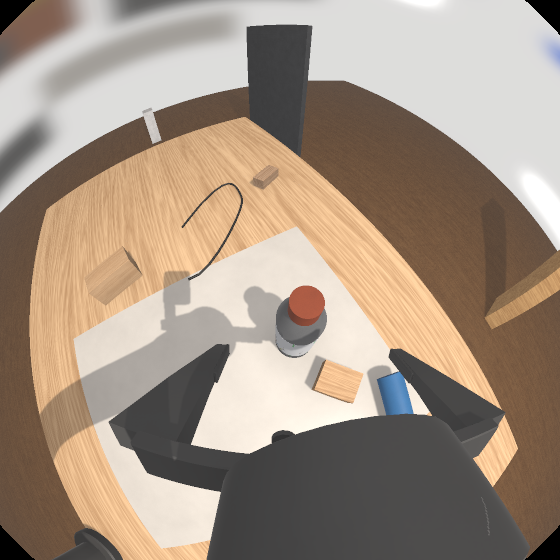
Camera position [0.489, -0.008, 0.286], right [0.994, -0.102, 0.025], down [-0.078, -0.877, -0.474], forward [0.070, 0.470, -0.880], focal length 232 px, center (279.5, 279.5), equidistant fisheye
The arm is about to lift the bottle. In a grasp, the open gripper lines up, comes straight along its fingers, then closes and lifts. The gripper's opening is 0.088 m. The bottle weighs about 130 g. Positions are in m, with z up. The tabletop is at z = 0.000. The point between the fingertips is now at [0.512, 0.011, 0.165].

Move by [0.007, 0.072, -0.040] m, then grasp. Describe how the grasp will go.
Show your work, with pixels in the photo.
Open fingertips: [245, 269] and [352, 275]
Their height above the table: 0.126 m
Way in: clear.
Between the pads: nothing. They close 0.006 m to the side of it.
Answer: The fingers miss it, and close on air.
